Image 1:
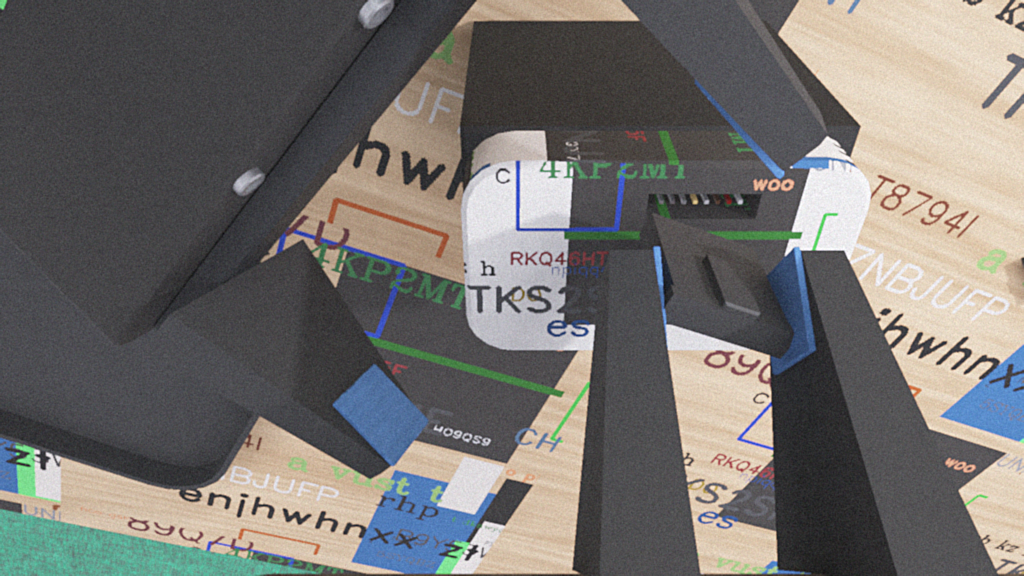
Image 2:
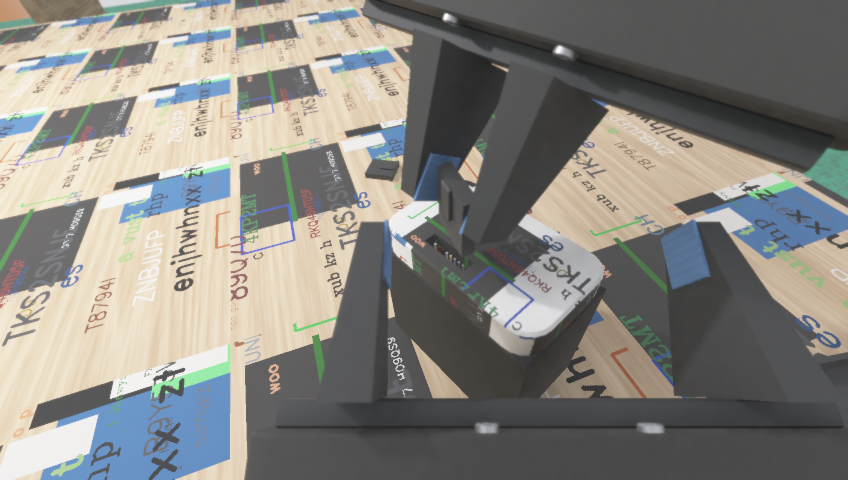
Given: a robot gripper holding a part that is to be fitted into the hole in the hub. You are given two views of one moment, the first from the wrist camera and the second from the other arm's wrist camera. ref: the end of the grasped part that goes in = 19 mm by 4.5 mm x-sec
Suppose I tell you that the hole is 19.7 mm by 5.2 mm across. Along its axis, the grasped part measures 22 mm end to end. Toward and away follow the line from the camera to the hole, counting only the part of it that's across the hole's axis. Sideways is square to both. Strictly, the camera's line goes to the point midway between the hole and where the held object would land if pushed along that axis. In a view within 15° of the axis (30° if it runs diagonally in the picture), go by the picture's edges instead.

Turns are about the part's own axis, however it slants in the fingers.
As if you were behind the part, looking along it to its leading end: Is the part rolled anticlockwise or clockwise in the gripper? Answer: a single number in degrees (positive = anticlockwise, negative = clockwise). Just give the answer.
-22

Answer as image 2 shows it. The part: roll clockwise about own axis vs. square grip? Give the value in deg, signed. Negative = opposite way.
22

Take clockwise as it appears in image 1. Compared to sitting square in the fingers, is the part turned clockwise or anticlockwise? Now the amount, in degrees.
22° clockwise

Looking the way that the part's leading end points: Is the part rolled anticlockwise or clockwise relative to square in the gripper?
Clockwise
